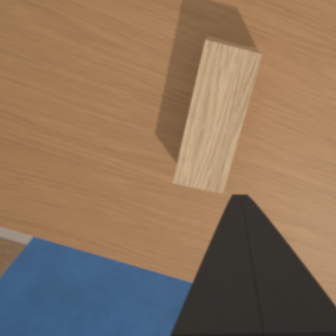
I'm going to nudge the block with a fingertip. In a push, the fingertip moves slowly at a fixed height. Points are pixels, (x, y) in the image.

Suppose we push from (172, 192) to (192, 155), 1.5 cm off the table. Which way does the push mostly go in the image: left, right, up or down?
up

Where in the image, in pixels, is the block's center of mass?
(215, 115)

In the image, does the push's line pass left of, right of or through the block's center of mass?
Through it

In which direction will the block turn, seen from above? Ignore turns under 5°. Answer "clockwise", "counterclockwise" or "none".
none
